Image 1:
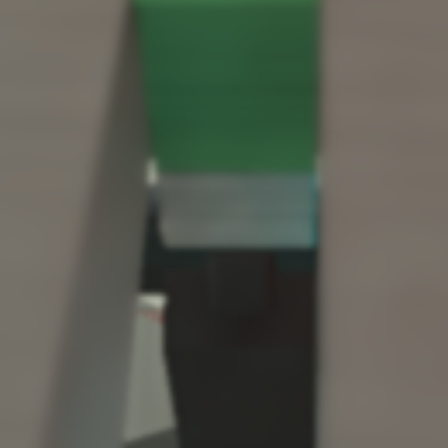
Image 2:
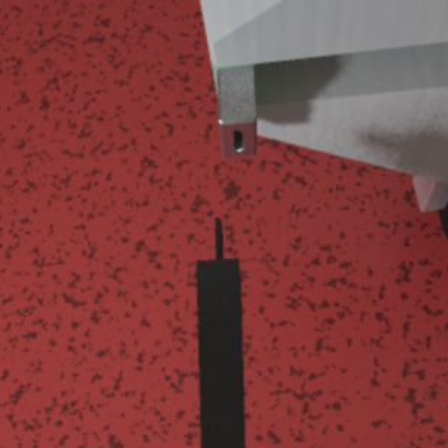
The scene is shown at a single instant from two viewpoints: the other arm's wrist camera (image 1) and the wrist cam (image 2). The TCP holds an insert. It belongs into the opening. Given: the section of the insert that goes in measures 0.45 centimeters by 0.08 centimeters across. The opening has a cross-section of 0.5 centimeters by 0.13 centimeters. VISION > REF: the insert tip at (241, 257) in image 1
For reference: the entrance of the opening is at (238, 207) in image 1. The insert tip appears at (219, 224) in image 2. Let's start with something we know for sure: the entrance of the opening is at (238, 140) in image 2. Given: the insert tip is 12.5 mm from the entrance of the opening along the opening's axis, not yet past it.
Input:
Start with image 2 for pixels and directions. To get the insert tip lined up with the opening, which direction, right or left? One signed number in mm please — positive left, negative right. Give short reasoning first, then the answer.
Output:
Tip at (219, 224), opening at (238, 140)
Gap along the axis ≈ 12.5 mm
Pushed straight in, it lands at (216, 142)
Its miss has a component of 21.8 px left
Scale that way ≈ 7.17 px/mm
Offset = 21.8 / 7.17 = 3.0 mm
So: -3.0
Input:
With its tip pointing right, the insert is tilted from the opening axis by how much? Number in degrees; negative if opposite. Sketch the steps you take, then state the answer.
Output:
Tip at (219, 224)
20 mm back along its center line: (222, 368)
If it were straight, that would be at (222, 368)
The difference has a component of 0.0 px left
At about 7.9 px/mm, that's 0.0 / 7.9 = 0.0 mm
Its back end leans asin(0.0 / 20) = 0° that way
So: 0
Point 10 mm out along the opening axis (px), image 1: (241, 286)
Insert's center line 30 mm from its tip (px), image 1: (248, 434)
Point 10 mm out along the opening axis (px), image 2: (241, 205)
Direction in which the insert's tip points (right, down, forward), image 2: [-0.01, -0.97, 0.25]
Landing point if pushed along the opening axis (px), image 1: (236, 159)
